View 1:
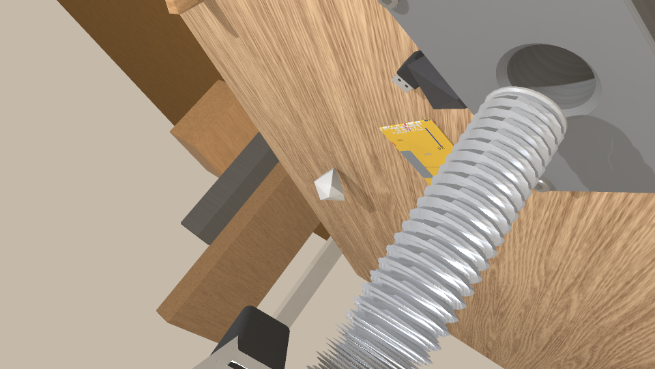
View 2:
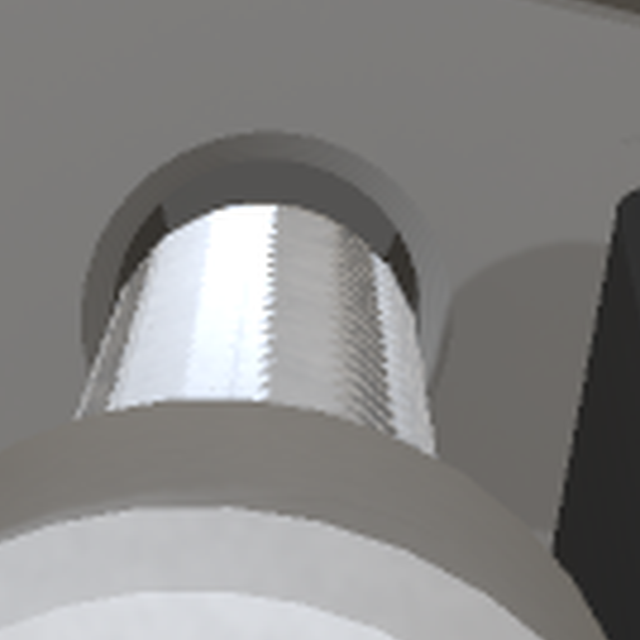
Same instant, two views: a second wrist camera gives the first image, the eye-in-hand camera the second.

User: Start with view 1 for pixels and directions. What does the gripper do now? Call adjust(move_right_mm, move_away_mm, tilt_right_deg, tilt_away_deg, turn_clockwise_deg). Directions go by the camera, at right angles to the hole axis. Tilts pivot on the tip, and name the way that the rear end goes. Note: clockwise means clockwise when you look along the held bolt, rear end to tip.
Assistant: adjust(0.1, -0.2, 0, 0, 0)
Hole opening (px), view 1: (544, 84)
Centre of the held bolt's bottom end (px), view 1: (525, 114)
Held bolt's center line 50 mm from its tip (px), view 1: (415, 290)
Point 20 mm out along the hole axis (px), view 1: (506, 144)
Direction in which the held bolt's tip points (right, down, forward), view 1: [0.58, -0.77, 0.27]
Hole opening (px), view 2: (265, 321)
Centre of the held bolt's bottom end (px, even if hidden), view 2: (260, 353)
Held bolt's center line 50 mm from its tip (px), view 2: (238, 558)
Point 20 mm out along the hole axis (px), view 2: (256, 381)
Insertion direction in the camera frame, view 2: [0.11, -0.36, 0.93]
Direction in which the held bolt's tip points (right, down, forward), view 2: [0.10, -0.36, 0.93]
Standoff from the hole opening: 10.2 mm
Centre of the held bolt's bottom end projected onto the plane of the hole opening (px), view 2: (264, 324)
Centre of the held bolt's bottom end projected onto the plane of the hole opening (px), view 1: (544, 84)
